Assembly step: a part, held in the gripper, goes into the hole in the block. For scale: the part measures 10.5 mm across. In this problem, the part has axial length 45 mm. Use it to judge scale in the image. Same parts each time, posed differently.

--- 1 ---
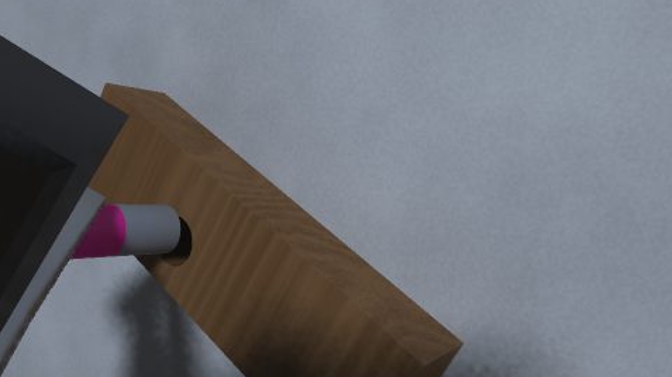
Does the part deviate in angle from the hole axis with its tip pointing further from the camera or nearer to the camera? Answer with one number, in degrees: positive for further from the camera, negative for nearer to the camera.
-3
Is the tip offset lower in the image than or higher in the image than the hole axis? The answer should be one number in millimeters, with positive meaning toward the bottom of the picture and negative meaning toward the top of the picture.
-2.7
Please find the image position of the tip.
[166, 229]
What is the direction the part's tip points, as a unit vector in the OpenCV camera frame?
[0.56, 0.03, 0.83]

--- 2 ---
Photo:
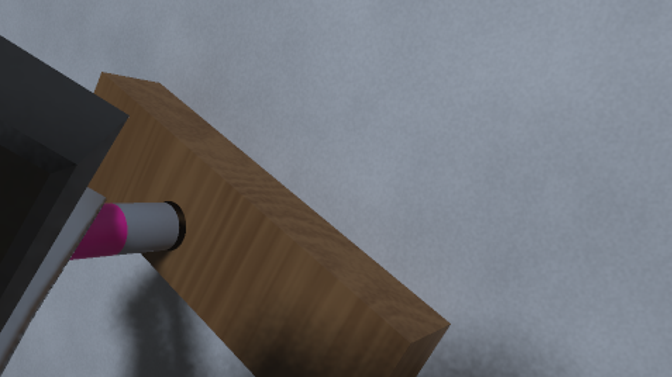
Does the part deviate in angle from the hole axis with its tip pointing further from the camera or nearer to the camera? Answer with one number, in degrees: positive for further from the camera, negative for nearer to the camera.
0
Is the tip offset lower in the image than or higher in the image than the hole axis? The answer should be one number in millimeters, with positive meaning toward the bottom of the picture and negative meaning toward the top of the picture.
0.0
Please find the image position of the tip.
[164, 226]
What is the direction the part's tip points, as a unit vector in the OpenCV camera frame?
[0.52, 0.00, 0.86]

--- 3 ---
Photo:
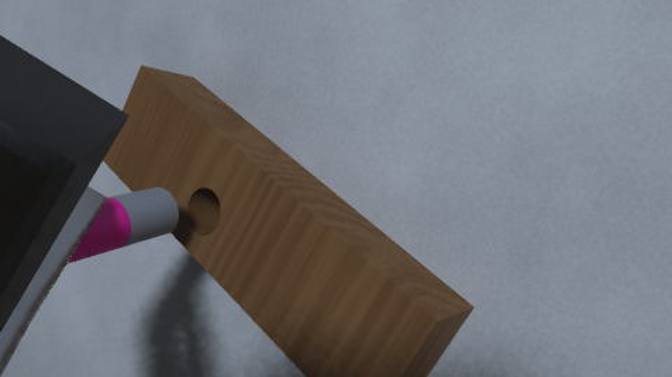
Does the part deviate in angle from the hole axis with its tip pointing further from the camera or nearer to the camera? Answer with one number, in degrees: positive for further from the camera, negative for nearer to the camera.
4
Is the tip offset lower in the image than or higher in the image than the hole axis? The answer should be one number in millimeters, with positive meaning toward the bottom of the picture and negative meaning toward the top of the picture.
-0.4
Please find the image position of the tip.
[162, 210]
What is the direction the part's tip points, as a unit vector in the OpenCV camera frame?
[0.46, -0.16, 0.87]

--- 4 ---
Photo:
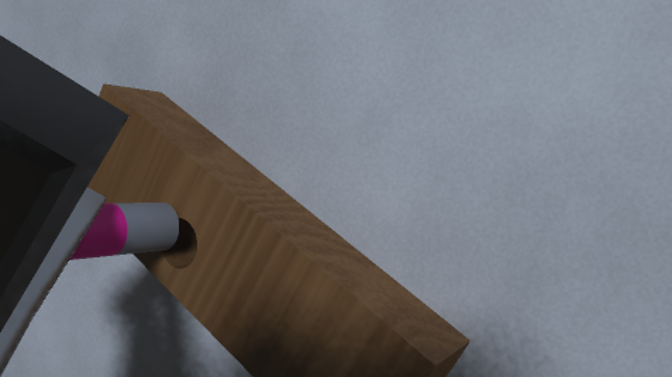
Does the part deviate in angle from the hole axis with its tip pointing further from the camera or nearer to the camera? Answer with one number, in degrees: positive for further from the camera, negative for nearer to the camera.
-1
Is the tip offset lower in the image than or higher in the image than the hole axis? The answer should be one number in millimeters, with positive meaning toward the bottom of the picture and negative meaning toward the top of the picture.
-4.0
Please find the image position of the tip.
[164, 226]
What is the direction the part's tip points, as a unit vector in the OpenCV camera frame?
[0.52, 0.00, 0.86]
